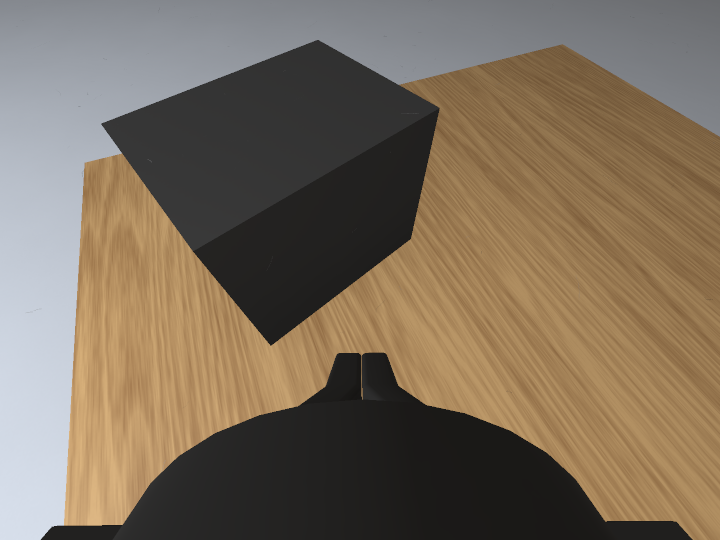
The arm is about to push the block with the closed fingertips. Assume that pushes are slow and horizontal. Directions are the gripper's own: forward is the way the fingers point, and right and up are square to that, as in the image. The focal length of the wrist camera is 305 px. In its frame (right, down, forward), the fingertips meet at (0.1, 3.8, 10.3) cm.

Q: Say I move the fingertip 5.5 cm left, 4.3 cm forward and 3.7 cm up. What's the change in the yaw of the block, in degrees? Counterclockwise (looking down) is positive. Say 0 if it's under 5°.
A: -48

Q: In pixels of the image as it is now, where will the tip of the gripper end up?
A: (233, 247)
